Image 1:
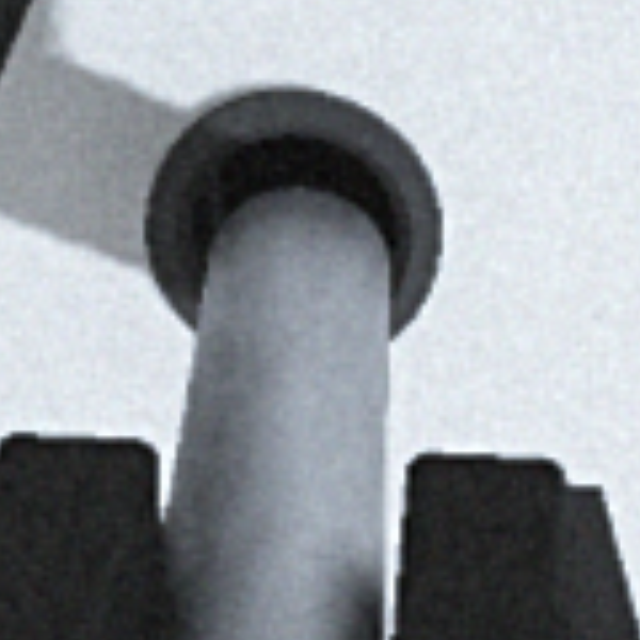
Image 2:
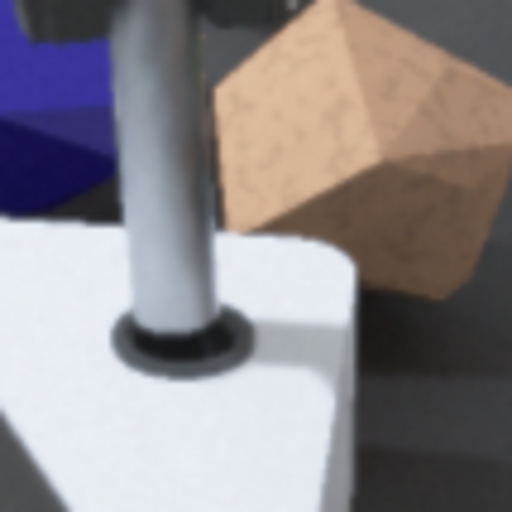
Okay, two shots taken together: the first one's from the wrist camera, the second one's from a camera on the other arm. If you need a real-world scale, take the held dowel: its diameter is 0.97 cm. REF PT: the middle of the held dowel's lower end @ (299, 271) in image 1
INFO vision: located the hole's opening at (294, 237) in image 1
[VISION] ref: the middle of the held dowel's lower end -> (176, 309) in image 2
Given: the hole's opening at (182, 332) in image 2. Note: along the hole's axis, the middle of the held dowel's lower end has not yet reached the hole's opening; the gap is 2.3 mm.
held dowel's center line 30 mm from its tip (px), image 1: (275, 530)
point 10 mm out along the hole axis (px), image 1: (280, 303)
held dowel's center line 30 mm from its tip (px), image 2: (157, 56)
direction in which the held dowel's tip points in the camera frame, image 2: [0.10, 0.92, 0.37]
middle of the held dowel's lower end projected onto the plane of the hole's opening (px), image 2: (176, 327)
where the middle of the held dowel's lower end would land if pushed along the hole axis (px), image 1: (302, 257)

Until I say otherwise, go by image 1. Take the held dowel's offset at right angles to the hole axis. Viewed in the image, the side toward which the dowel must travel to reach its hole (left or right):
Left

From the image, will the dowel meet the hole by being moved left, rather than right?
Yes

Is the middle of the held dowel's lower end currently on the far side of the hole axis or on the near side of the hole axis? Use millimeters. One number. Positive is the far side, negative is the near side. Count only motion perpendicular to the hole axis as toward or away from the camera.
1

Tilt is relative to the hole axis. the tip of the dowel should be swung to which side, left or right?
right

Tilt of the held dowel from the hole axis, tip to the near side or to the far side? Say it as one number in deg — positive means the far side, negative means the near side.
-1

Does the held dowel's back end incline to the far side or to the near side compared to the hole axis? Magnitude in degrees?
far side, 1°
